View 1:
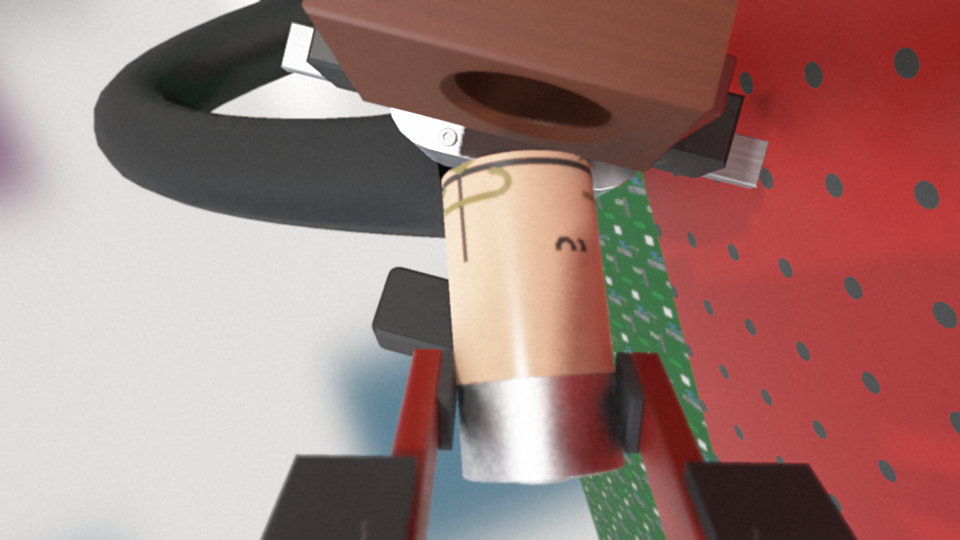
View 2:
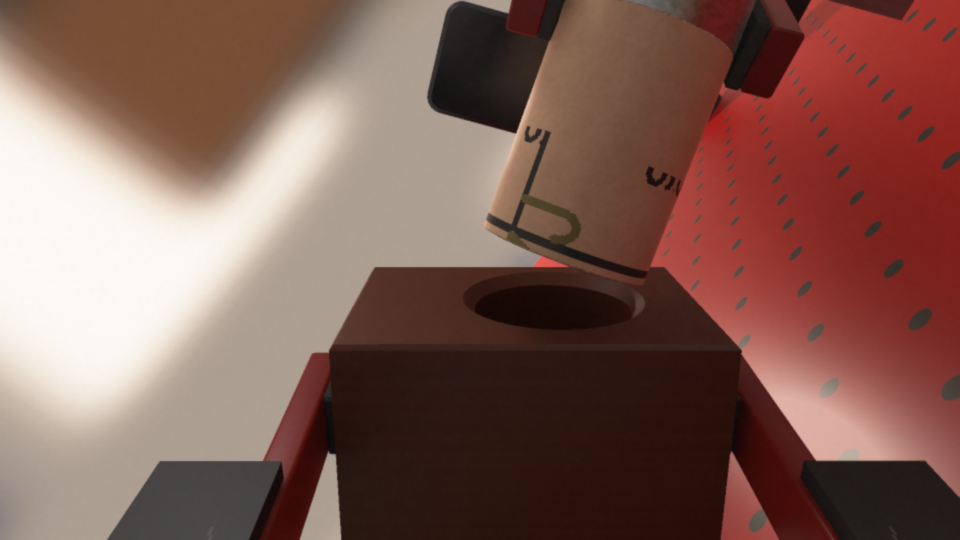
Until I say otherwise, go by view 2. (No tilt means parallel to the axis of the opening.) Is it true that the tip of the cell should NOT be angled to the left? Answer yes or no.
yes
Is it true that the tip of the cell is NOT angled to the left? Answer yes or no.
no
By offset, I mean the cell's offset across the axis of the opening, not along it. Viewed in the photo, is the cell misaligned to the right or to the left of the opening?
Right
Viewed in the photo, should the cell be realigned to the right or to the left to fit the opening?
Left
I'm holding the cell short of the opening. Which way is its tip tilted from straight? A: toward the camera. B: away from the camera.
A
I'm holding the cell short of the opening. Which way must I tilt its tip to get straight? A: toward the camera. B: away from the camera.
B
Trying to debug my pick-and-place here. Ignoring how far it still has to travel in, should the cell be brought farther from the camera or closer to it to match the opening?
Farther
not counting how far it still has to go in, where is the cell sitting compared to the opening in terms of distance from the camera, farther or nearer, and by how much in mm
nearer, 7.8 mm
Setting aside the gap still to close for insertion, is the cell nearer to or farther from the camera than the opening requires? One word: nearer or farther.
nearer
